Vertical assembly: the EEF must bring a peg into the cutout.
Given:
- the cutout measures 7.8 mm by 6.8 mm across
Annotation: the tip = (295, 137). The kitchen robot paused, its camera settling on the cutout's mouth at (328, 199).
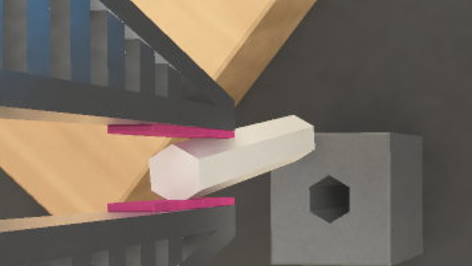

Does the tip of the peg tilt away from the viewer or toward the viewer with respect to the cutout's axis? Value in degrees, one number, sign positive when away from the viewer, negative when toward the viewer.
0
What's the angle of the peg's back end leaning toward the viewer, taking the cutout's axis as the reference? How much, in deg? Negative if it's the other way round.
0
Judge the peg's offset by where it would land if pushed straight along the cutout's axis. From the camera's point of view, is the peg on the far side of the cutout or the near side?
The far side
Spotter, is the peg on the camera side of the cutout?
No
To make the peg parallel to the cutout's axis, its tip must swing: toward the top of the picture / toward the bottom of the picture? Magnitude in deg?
down, 8°
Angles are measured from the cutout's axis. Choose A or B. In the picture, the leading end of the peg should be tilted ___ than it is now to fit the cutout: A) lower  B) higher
A
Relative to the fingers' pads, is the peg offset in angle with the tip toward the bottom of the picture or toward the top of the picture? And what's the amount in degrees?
up, 8°
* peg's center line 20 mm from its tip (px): (240, 154)
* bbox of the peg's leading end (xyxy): [275, 116, 314, 159]
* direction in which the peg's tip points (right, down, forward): [0.19, -0.15, 0.97]
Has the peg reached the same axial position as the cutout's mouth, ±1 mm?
yes
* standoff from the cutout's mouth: 0.9 mm
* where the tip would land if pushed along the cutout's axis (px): (297, 138)
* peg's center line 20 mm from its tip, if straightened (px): (239, 133)
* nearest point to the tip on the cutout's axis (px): (326, 199)
